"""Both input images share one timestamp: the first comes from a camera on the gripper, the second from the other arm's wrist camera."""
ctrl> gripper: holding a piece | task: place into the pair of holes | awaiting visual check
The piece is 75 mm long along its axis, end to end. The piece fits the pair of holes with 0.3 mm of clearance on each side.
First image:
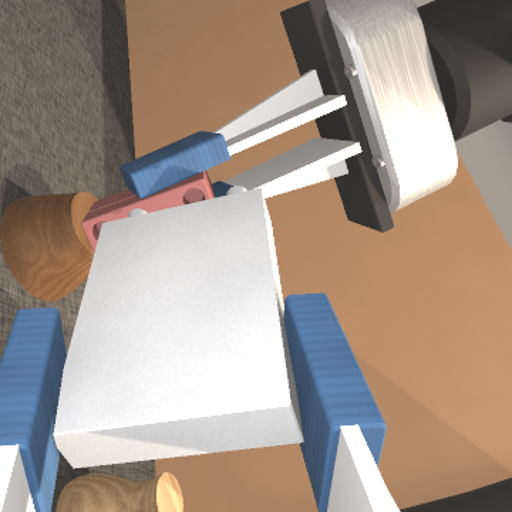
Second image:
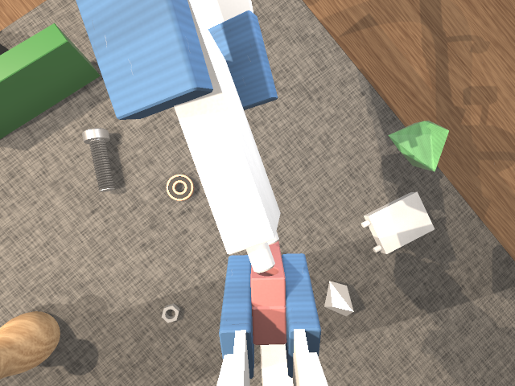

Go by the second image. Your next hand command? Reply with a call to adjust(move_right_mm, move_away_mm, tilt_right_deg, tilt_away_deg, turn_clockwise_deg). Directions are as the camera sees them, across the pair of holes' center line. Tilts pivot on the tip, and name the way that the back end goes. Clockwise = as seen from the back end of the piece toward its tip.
adjust(-0.9, 14.1, 18, -8, -4)
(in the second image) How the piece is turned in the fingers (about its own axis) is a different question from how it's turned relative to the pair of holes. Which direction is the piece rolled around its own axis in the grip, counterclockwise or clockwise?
counterclockwise
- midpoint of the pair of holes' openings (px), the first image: (147, 216)
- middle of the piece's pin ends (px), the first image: (186, 204)
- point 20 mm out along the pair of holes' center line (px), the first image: (140, 238)
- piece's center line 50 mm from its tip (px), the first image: (178, 334)
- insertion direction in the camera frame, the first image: [0.05, -0.25, 0.97]
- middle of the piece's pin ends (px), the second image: (269, 253)
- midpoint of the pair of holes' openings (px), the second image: (266, 253)
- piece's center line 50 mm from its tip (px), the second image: (218, 112)
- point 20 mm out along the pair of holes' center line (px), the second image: (264, 202)
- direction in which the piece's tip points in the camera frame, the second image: [0.34, 0.94, 0.02]
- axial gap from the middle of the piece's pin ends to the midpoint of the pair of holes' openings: 5.3 mm
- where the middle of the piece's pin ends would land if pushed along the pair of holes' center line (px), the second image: (269, 268)
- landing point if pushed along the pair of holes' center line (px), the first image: (187, 199)
